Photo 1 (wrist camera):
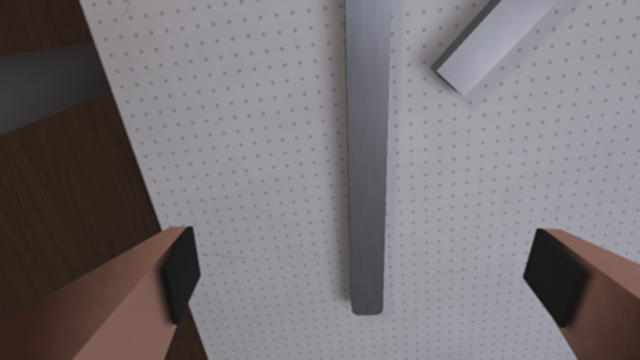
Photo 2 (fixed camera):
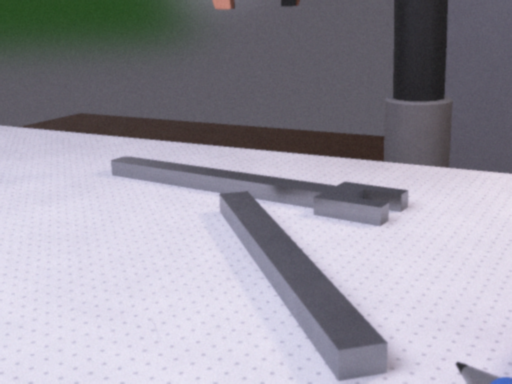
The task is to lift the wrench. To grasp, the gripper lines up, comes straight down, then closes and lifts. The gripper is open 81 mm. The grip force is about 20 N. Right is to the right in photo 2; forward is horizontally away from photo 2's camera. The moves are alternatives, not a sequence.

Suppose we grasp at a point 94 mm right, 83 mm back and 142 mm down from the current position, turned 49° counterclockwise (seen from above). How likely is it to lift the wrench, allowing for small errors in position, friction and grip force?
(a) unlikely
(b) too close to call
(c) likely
a

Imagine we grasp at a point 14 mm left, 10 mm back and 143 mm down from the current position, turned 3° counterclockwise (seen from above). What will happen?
It's held firmly, and lifts cleanly.

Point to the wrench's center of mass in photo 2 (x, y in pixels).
[250, 185]
